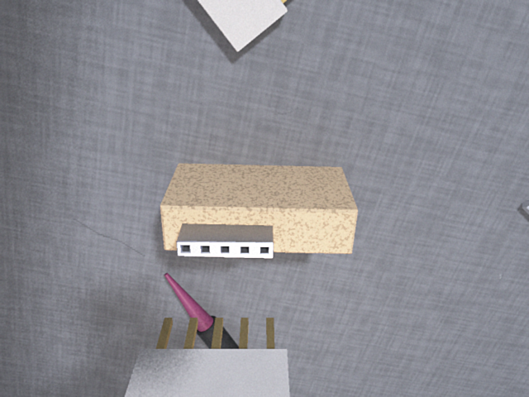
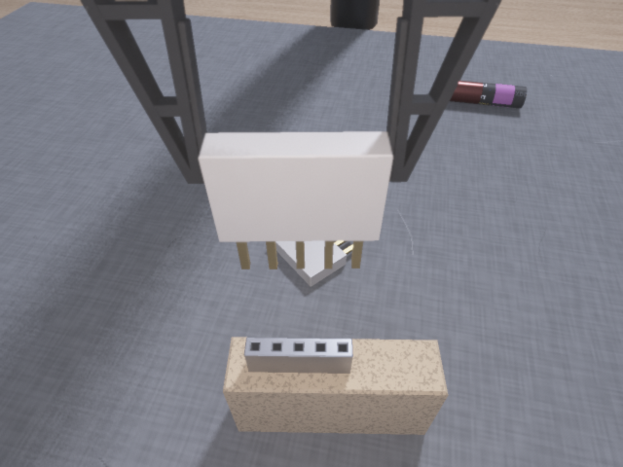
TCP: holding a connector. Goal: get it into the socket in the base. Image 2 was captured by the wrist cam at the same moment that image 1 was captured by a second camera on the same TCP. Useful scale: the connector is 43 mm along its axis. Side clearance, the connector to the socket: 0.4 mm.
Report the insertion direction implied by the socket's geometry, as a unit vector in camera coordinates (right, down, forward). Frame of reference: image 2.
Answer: [0.01, 0.67, 0.74]
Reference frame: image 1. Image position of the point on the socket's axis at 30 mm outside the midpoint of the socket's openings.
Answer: (218, 299)
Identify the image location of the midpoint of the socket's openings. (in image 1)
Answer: (225, 250)
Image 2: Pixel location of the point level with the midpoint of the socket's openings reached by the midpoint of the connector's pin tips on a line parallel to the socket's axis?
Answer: (303, 338)
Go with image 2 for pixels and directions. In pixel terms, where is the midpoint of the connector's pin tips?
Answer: (300, 265)
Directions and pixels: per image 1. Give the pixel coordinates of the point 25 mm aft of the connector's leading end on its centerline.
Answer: (211, 386)
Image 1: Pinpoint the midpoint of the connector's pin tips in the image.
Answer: (219, 320)
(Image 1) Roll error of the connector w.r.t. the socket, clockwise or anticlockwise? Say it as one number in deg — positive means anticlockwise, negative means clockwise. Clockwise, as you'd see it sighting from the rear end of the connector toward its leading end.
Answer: 1
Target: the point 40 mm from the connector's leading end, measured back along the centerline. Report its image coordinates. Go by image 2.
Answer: (296, 155)
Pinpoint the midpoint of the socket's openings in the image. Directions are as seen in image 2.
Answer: (298, 346)
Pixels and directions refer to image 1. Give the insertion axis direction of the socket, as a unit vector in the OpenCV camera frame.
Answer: [0.00, -0.46, 0.89]
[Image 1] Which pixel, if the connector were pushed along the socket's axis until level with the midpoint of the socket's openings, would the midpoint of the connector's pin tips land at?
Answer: (229, 243)
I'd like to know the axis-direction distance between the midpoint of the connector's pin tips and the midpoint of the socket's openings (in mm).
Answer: 43.7 mm
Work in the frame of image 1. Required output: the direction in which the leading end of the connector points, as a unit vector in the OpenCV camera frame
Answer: [0.00, -0.46, 0.89]
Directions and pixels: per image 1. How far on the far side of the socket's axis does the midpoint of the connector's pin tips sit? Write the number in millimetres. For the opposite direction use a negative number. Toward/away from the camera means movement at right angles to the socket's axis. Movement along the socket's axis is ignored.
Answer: -3.3
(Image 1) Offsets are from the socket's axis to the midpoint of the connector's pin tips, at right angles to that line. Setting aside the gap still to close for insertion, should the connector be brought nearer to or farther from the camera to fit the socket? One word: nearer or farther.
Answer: farther
